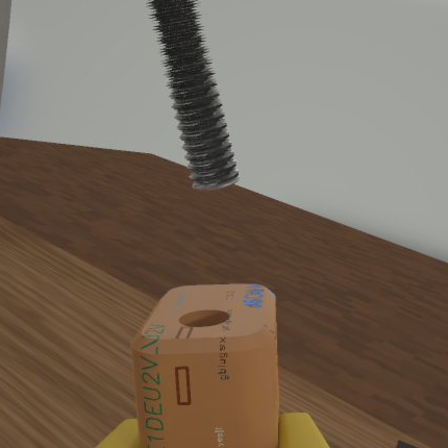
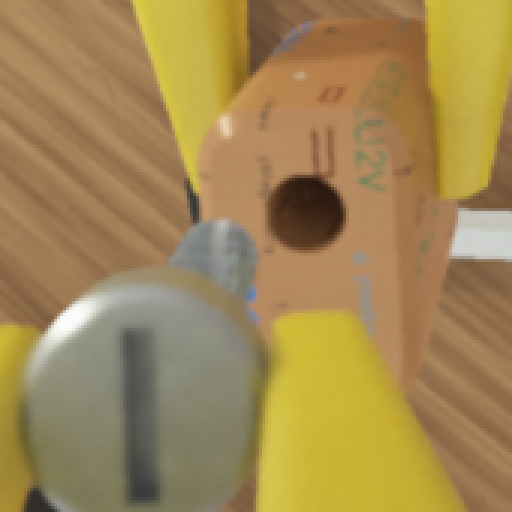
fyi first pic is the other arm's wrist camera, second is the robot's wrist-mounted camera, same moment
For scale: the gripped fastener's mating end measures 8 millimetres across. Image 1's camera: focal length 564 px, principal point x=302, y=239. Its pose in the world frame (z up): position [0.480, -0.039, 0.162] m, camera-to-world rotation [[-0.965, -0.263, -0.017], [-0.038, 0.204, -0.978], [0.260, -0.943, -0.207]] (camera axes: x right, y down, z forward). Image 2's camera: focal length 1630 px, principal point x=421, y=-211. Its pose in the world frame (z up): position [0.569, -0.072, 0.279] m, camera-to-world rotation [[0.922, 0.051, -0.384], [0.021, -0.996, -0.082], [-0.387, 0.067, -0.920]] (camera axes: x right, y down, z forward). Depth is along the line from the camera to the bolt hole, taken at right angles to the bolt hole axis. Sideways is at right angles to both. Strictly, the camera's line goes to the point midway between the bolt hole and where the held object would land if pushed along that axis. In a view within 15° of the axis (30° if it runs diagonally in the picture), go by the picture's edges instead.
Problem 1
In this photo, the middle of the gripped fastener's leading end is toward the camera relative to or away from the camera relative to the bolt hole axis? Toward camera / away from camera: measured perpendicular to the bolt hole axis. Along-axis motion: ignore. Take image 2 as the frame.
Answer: toward

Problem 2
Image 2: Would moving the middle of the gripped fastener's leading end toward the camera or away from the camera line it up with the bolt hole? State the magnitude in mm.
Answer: away, 1.1 mm

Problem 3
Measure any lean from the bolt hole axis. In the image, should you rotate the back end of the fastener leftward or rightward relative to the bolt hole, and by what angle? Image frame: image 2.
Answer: Leftward, 2°

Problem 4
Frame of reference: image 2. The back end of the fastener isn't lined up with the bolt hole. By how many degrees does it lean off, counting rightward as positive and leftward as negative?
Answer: +2°

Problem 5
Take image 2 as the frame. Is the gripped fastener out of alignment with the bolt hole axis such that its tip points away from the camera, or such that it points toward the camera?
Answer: away

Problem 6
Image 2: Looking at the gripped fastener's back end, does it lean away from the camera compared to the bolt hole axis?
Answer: no
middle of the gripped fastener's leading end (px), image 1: x=216, y=183
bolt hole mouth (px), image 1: x=204, y=318
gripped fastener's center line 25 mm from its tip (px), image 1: x=176, y=19
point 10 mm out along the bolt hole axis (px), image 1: x=201, y=262
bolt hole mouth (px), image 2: x=306, y=213
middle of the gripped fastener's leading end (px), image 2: x=217, y=259
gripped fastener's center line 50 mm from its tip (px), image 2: x=151, y=394
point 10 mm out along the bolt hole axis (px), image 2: x=288, y=246
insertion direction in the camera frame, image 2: [0.11, -0.08, 0.99]
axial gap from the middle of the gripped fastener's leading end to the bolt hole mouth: 24.0 mm
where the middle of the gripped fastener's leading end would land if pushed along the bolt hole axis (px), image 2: x=269, y=179
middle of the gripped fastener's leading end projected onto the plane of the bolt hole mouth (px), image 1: x=224, y=324

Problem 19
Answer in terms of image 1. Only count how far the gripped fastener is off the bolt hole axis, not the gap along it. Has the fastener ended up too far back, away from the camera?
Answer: No
